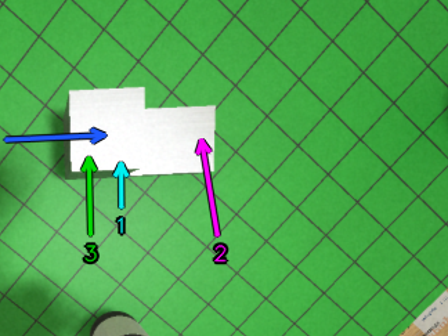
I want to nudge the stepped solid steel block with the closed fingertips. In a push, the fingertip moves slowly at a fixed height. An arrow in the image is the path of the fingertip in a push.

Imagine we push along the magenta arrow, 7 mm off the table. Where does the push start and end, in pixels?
From (217, 234) to (201, 141)

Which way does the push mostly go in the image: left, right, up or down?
up

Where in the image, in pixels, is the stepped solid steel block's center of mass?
(119, 141)

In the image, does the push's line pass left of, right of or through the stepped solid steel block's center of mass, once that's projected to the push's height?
Right of it

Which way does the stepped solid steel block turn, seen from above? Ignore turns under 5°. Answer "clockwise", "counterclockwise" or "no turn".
counterclockwise
